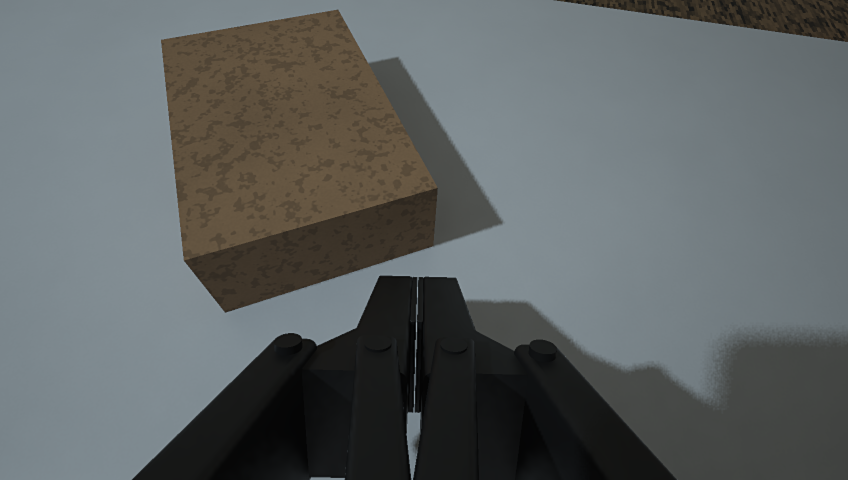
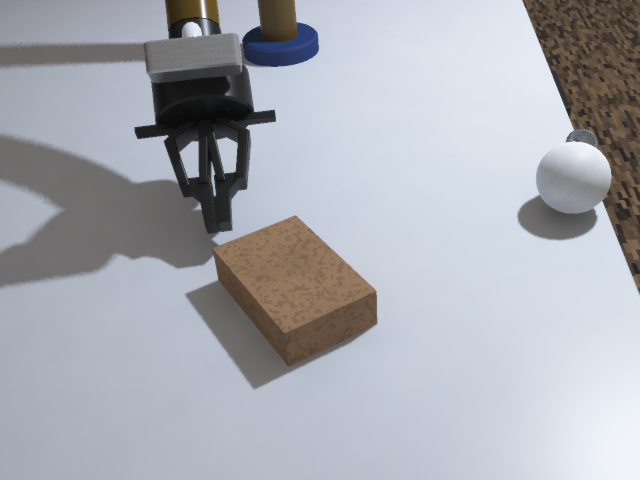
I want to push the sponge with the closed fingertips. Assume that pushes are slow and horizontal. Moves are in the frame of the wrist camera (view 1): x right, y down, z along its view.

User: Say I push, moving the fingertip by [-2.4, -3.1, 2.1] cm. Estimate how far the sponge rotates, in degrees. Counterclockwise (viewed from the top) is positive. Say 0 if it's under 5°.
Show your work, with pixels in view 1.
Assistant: The push goes from [416, 317] to [341, 204].
In view 1, it goes mostly up.
The center of mass is at [290, 137]. Projected to the push's height, it's at [286, 124].
The push's line passes through the center of mass.
Pushing up, through the center of mass, slides it with almost no turn.
Answer: 0

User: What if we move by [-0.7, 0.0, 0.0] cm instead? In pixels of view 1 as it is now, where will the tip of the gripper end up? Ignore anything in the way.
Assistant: [388, 317]
